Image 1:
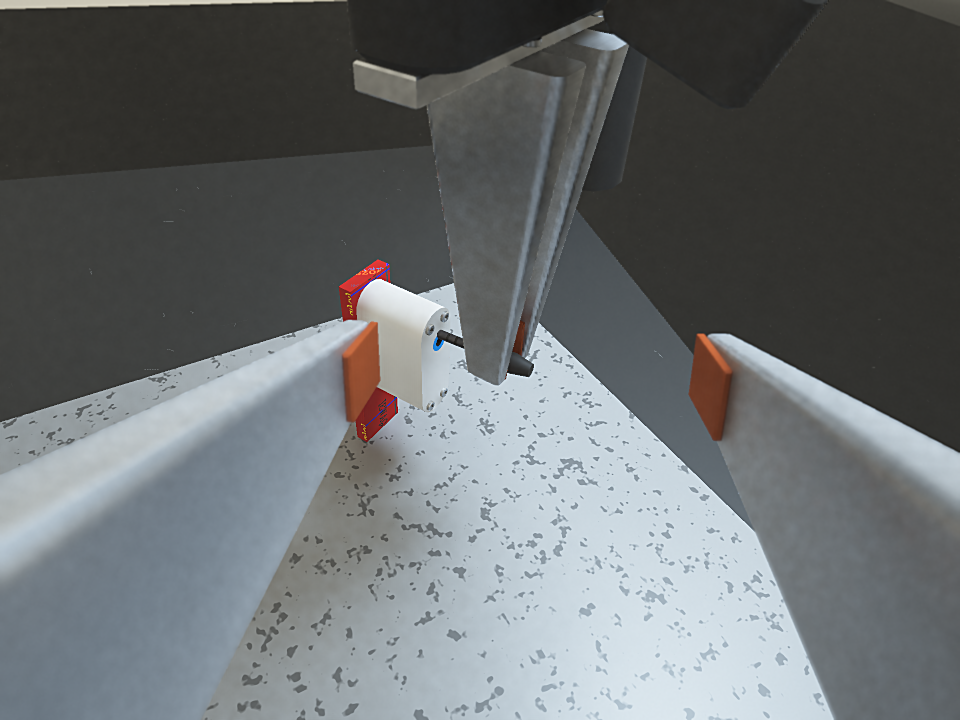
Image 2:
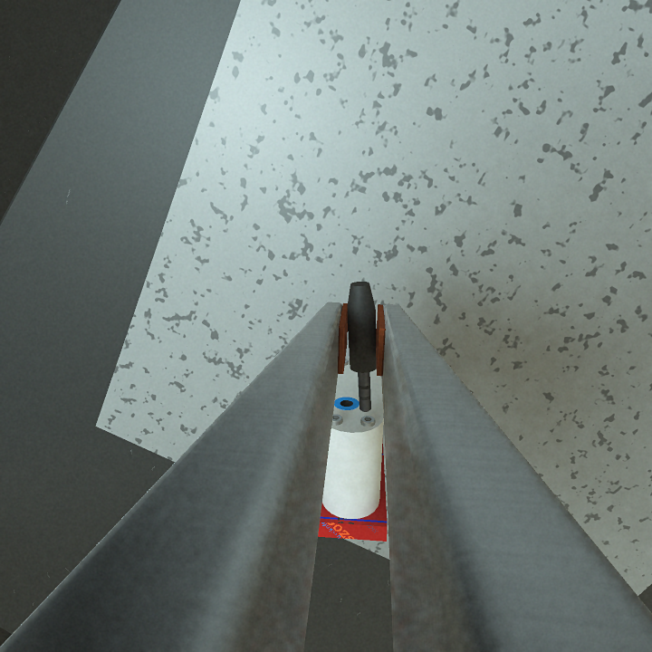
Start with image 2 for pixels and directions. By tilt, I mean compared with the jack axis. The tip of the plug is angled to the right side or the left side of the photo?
It is angled to the right side.
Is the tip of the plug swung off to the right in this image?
Yes.
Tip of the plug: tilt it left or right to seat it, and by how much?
Left by 3.8°
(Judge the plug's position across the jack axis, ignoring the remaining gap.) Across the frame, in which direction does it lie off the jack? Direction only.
right
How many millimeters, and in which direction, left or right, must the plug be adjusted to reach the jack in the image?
5.8 mm, left
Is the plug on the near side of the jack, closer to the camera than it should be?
Yes
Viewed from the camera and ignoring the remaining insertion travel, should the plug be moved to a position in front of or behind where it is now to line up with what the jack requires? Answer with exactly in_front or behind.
behind
